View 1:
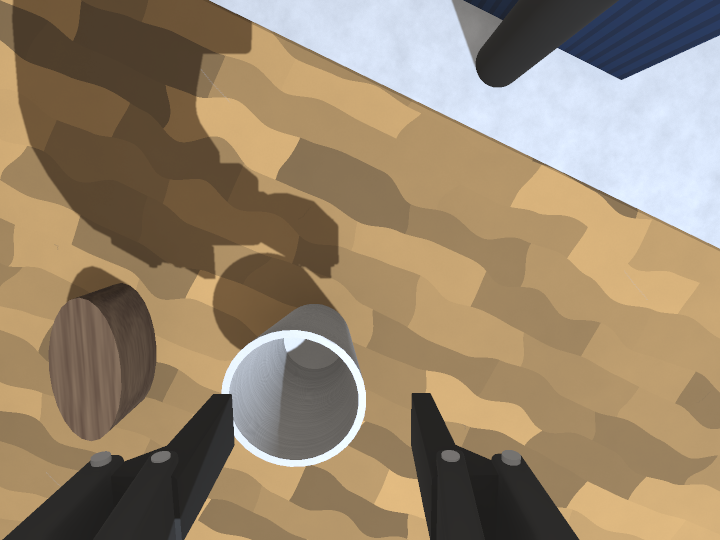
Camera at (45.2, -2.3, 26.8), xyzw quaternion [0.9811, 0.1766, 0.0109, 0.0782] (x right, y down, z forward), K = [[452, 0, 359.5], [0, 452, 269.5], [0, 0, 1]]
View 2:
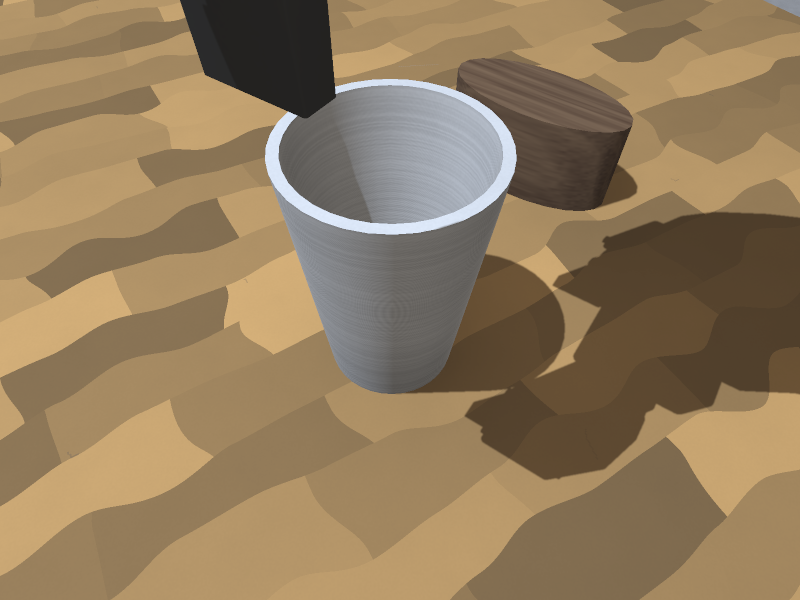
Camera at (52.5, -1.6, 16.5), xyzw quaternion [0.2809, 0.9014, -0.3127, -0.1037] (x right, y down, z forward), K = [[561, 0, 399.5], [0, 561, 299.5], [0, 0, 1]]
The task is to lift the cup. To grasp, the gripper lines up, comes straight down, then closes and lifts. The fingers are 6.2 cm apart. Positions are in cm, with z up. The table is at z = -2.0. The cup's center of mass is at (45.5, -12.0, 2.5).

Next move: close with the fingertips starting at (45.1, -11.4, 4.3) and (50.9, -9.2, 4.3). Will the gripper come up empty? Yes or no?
No
